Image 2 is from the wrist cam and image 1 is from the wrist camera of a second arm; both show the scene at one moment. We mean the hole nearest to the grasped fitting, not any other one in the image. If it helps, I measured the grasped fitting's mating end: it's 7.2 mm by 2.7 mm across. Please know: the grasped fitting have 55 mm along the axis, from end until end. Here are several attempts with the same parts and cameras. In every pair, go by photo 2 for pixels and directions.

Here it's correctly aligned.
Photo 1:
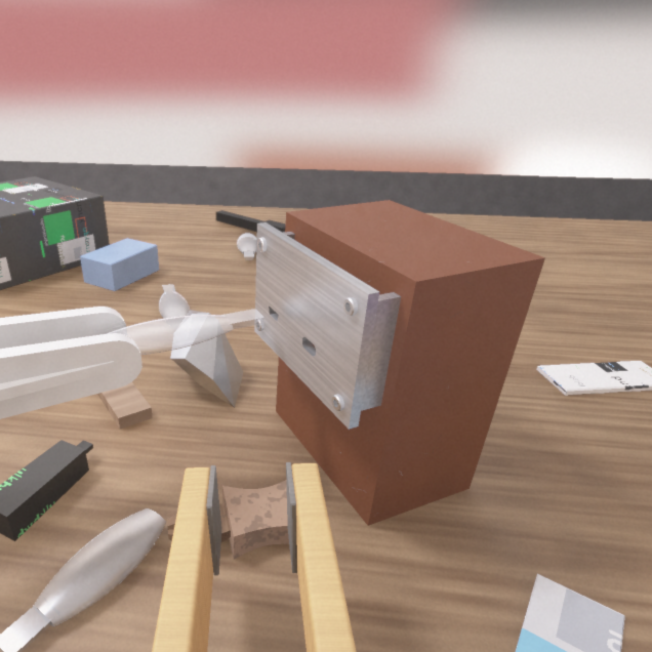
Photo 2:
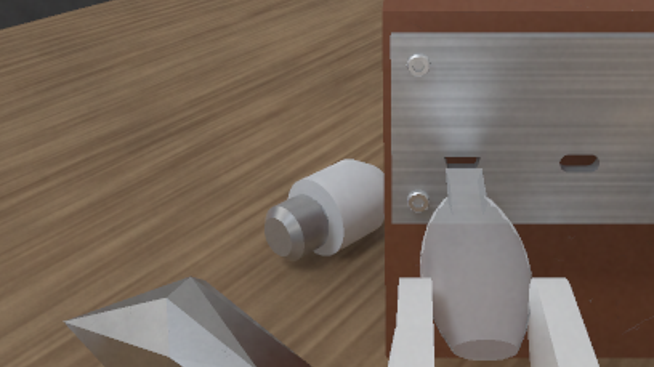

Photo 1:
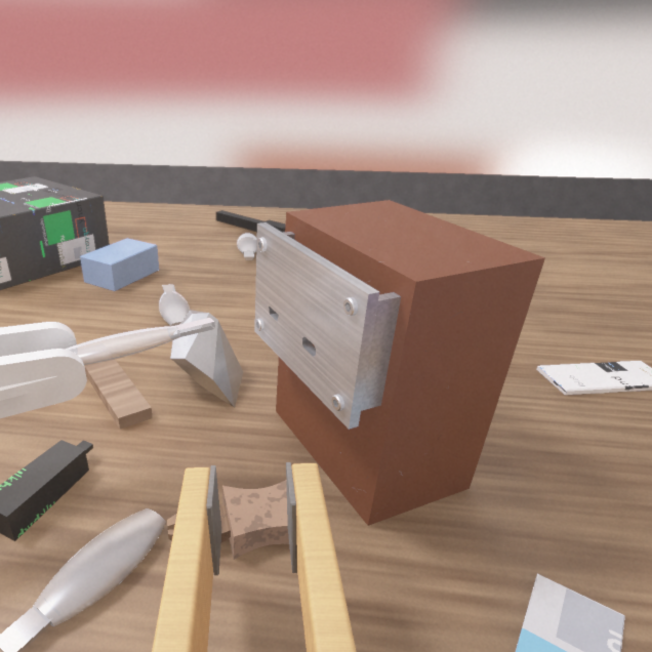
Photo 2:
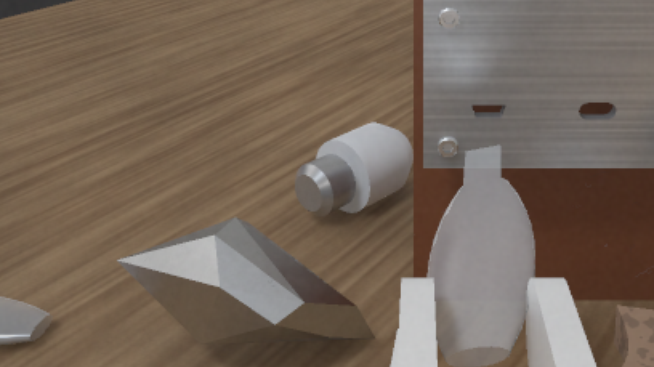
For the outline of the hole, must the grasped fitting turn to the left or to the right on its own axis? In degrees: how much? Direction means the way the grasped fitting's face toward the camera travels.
Right, 16°
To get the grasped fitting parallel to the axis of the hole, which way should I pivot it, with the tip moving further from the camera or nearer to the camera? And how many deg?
Further, 5°
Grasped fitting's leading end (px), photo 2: (485,153)
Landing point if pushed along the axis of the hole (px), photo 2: (477,113)
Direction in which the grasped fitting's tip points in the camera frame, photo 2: [0.10, -0.38, 0.92]
